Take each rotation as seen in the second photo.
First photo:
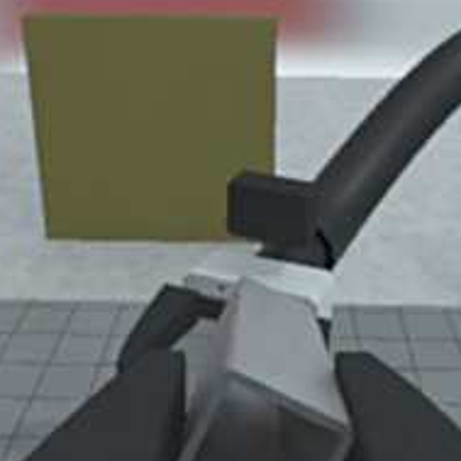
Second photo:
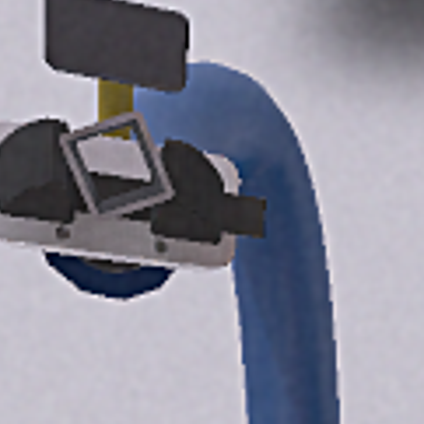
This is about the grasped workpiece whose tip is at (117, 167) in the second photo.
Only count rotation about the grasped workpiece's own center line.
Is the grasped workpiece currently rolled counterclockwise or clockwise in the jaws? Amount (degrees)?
counterclockwise, 26°

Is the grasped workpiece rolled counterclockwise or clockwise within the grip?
counterclockwise
